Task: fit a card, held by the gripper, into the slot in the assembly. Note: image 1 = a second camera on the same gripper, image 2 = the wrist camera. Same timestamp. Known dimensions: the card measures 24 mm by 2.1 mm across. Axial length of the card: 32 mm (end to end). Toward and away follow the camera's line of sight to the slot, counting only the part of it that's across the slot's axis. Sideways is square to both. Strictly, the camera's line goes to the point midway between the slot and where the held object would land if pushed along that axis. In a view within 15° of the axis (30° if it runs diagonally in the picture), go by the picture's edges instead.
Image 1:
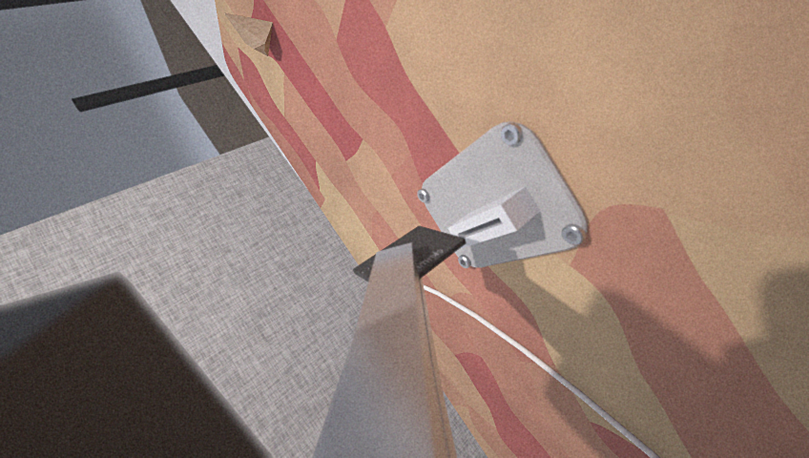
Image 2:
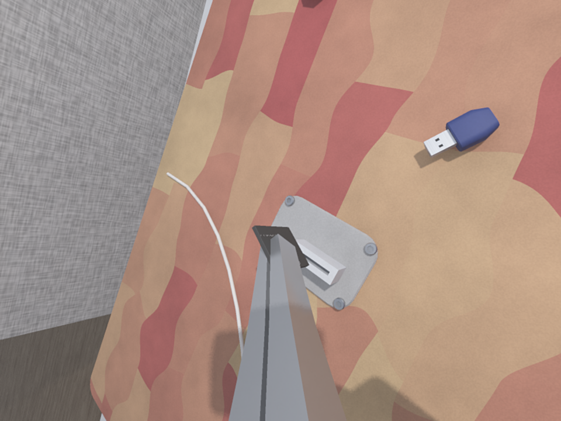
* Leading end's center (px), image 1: (441, 233)
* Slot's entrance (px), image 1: (478, 229)
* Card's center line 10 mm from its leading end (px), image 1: (421, 247)
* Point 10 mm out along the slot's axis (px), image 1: (459, 243)
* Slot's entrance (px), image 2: (311, 261)
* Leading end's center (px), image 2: (297, 246)
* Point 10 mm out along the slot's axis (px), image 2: (303, 262)
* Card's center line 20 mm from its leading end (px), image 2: (278, 247)
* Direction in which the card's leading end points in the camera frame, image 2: [0.52, 0.08, 0.85]
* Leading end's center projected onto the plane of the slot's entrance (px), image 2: (304, 245)
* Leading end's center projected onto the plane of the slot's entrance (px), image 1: (457, 221)
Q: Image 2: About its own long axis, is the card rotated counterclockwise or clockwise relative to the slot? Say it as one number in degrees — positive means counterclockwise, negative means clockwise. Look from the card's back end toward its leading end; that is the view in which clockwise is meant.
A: -27.5
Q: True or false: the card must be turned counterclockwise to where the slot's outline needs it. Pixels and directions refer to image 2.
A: True
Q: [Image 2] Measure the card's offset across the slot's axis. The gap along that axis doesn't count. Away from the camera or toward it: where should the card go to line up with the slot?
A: Toward it
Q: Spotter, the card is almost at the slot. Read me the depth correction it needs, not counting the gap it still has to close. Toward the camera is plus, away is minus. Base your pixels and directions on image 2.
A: +2.5 mm
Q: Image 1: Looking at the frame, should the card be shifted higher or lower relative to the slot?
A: Lower
